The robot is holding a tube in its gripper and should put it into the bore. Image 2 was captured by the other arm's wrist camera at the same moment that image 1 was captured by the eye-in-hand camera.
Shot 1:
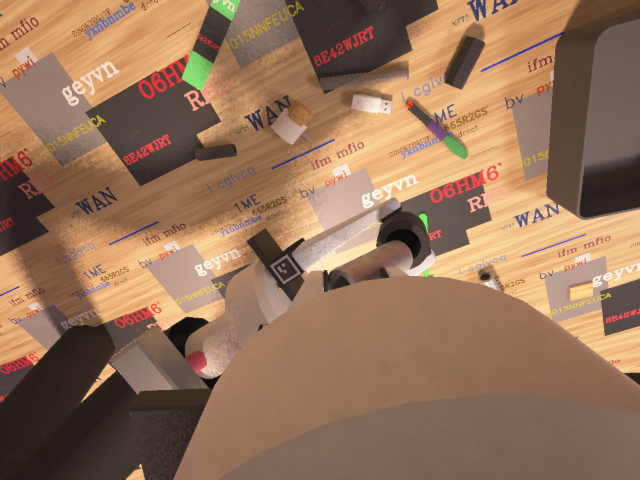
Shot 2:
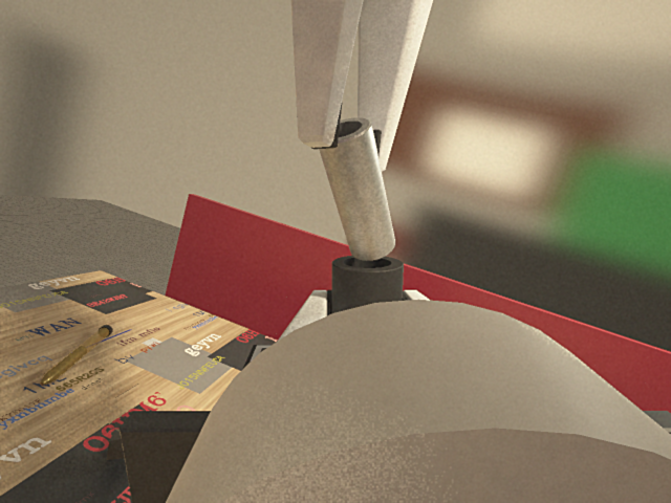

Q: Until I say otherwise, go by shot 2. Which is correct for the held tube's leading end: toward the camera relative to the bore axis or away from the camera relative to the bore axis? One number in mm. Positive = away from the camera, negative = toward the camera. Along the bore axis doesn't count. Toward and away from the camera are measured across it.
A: -4

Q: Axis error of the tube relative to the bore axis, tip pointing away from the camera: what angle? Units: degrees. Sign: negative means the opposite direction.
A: 28.3

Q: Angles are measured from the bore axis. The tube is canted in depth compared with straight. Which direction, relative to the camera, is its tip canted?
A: Away from the camera

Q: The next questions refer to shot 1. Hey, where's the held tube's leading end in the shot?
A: (397, 256)

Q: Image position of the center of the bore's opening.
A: (402, 245)

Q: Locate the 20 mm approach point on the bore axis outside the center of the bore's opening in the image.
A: (402, 257)

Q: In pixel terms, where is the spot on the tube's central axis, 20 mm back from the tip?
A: (376, 268)

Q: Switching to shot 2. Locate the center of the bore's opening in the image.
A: (367, 262)

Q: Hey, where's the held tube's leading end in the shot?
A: (372, 245)

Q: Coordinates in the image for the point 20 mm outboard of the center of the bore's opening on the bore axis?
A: (368, 213)

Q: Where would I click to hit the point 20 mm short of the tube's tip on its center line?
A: (361, 203)

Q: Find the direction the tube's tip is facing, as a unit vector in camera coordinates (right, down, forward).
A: [0.26, 0.75, 0.61]

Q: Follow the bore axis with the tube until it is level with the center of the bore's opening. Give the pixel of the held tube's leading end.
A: (372, 264)

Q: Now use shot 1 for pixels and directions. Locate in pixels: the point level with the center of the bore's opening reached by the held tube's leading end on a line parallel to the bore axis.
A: (397, 251)
